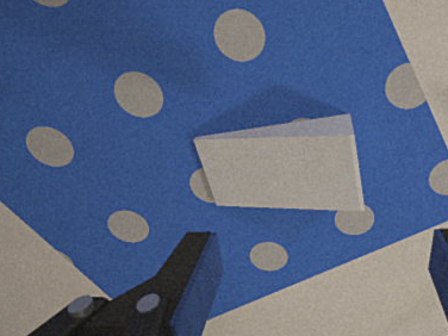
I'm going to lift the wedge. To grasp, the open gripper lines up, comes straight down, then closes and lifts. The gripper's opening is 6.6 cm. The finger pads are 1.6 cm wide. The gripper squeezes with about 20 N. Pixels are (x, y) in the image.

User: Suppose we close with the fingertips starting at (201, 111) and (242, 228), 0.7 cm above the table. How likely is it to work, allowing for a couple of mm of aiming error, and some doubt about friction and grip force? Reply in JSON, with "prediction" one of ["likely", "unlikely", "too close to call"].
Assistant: {"prediction": "too close to call"}
